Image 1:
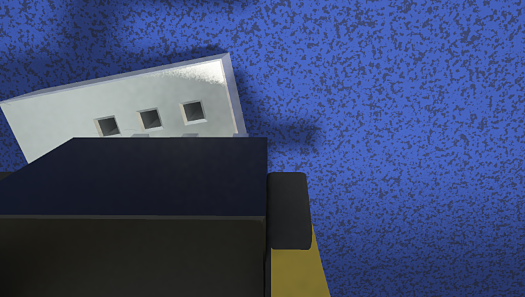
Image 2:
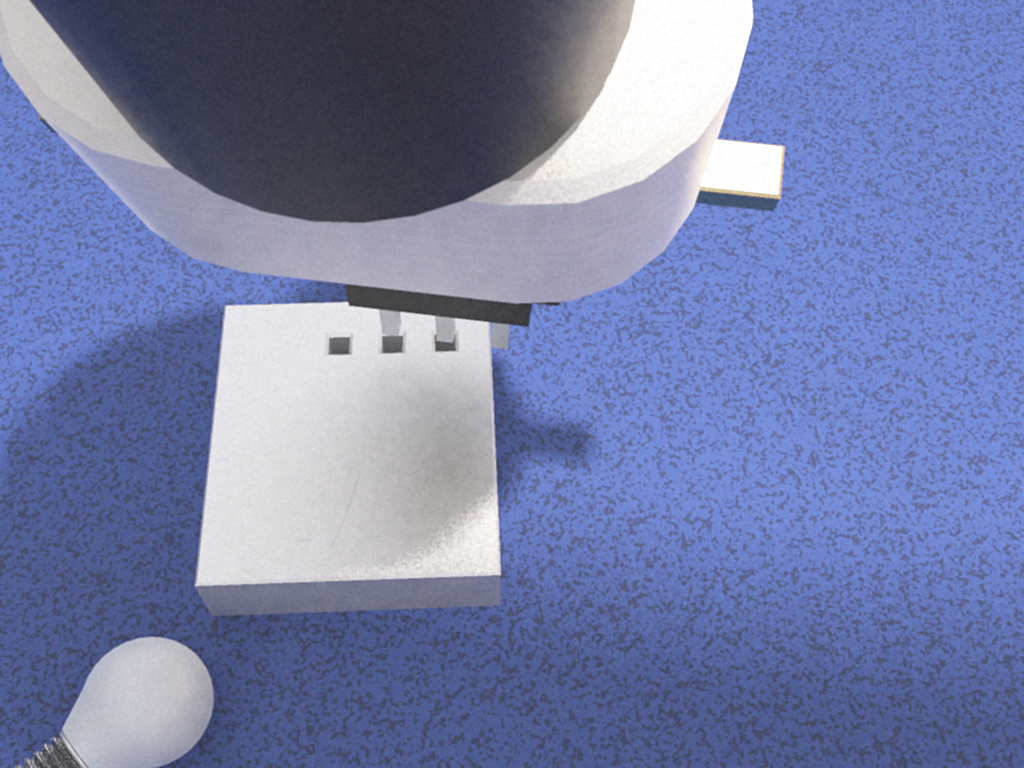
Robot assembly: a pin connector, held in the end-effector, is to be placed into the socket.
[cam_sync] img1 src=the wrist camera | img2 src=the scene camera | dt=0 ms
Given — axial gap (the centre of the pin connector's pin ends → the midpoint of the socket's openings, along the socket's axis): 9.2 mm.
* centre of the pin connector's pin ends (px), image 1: [191, 140]
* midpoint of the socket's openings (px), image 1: [149, 120]
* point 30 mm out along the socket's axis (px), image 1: [92, 167]
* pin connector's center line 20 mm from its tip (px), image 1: [167, 177]
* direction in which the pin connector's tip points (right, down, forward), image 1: [0.03, -0.37, 0.93]
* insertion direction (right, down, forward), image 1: [0.03, -0.37, 0.93]
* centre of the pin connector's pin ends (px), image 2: [446, 334]
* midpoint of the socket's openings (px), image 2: [392, 342]
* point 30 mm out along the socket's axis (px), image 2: [381, 260]
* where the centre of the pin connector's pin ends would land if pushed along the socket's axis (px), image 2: [447, 358]
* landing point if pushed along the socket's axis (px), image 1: [199, 128]
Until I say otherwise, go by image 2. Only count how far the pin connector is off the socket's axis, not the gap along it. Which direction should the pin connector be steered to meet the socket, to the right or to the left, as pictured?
It should be steered to the left.
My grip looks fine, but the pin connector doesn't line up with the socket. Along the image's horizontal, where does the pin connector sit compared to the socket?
To the right of it.
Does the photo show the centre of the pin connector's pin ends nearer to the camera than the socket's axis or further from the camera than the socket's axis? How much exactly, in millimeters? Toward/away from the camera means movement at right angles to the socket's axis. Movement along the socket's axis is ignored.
5.6 mm nearer
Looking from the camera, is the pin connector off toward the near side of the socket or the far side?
Near side
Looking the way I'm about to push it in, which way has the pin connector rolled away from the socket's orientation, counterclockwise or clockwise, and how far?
Clockwise, 10.1°.
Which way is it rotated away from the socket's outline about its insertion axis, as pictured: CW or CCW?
CW
